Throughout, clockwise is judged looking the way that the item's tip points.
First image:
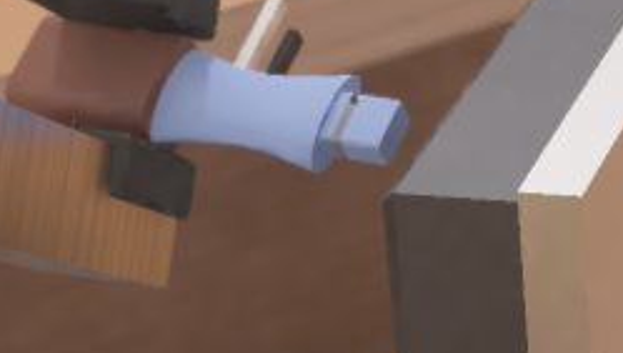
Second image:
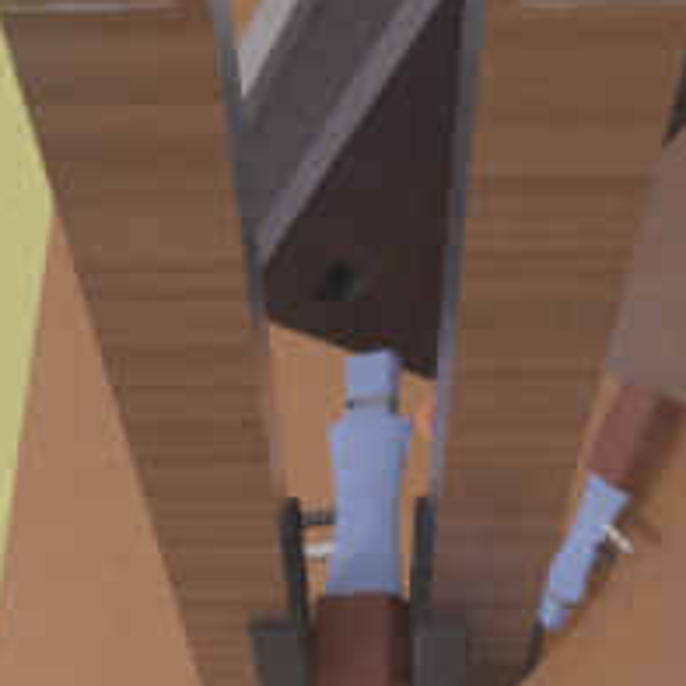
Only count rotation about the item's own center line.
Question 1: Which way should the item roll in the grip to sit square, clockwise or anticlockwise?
Clockwise
